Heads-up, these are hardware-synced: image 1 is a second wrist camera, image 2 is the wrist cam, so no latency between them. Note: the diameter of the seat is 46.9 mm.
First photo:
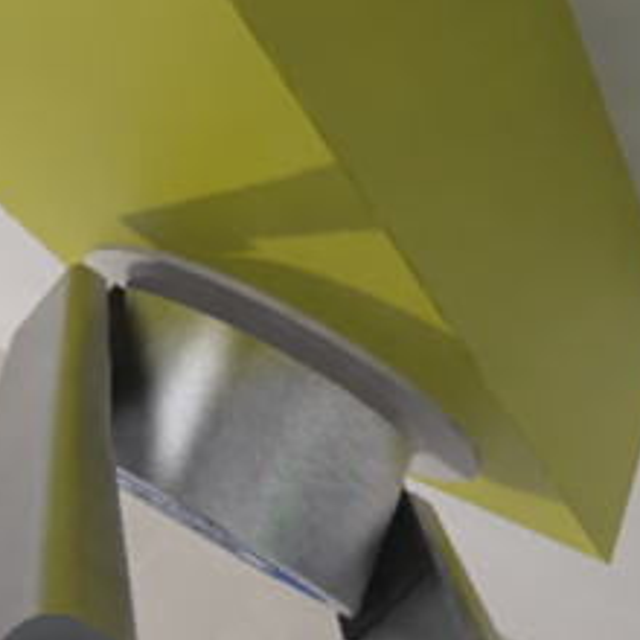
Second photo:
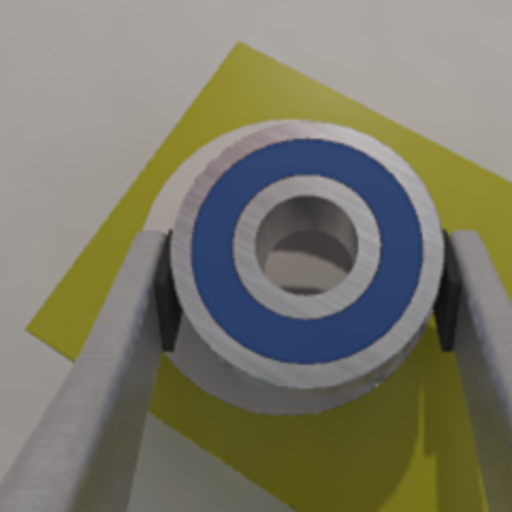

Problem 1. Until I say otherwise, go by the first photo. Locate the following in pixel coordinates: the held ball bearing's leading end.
(248, 375)
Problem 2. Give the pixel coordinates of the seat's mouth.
(265, 366)
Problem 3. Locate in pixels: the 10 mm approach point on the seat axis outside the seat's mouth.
(235, 431)
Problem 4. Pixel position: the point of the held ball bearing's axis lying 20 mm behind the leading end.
(184, 517)
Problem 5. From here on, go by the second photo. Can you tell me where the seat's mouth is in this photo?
(288, 254)
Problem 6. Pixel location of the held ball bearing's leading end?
(309, 272)
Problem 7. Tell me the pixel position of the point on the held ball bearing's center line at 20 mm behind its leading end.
(306, 244)
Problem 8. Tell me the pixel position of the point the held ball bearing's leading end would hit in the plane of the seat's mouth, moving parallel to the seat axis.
(309, 277)
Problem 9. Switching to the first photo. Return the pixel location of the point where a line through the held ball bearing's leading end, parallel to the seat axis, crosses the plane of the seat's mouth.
(259, 352)
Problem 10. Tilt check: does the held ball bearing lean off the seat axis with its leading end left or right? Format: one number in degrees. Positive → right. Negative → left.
-1
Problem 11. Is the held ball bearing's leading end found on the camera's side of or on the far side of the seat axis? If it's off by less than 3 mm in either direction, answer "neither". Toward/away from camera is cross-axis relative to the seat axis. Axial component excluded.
camera's side
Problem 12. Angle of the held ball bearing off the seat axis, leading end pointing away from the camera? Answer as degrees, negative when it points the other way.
-1
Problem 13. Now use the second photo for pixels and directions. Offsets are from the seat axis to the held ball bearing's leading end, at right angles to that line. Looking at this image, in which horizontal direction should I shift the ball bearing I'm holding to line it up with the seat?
To the left.
